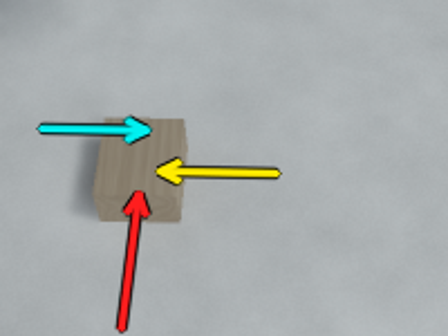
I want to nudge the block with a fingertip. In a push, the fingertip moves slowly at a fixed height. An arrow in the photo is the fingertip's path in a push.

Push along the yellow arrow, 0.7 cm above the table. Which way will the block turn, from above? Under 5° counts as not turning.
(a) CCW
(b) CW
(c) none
c
